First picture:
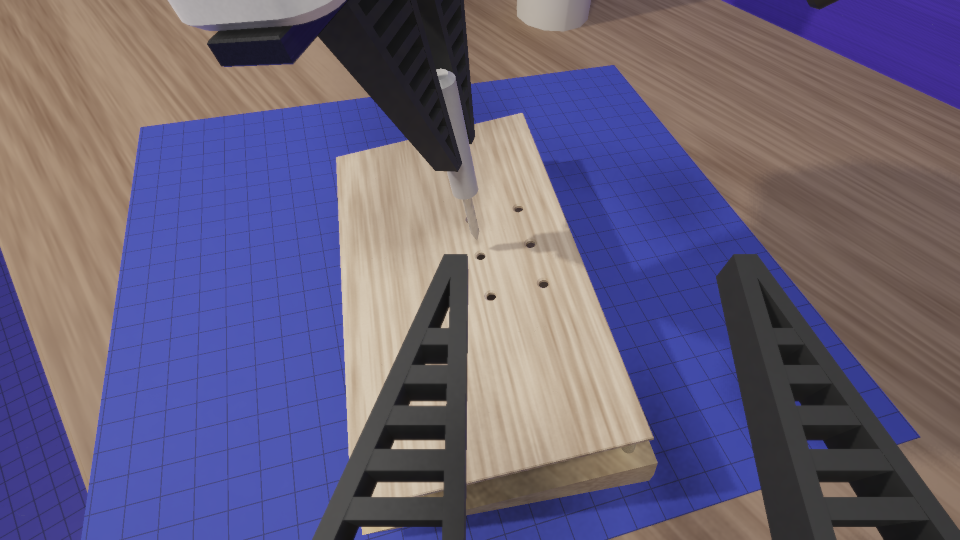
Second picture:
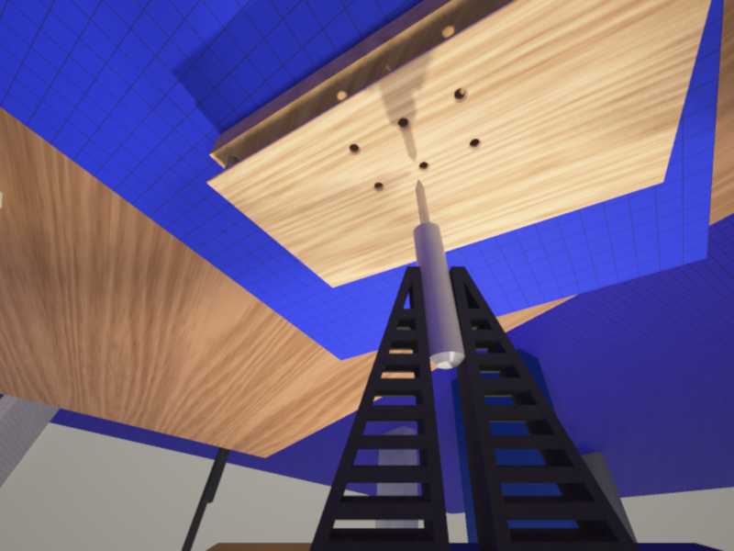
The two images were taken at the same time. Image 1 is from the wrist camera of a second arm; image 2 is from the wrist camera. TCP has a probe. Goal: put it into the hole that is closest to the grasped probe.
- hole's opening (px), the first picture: [480, 255]
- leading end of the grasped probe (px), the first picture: [476, 240]
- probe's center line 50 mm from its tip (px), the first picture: [456, 151]
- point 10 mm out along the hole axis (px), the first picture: [477, 240]
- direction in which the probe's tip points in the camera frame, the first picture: [0.15, 0.60, 0.79]
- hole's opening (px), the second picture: [423, 166]
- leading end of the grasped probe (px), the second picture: [418, 179]
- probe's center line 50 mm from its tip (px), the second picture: [433, 274]
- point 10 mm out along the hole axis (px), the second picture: [426, 181]
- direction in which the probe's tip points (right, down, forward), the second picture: [-0.01, -0.82, 0.57]
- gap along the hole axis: 6.6 mm
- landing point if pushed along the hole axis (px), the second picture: [416, 170]
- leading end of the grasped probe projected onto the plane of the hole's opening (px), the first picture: [479, 249]

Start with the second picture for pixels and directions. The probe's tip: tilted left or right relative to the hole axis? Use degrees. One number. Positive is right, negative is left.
0

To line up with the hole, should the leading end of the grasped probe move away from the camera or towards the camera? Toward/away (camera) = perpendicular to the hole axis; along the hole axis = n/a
towards

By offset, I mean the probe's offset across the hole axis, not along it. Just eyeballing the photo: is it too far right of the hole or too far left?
It's too far left.

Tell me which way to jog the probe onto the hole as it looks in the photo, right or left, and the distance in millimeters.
Right, 3.1 millimeters

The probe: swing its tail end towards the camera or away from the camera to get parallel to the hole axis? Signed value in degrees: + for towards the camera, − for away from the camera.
0

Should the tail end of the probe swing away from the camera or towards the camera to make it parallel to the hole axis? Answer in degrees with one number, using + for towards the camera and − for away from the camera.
0
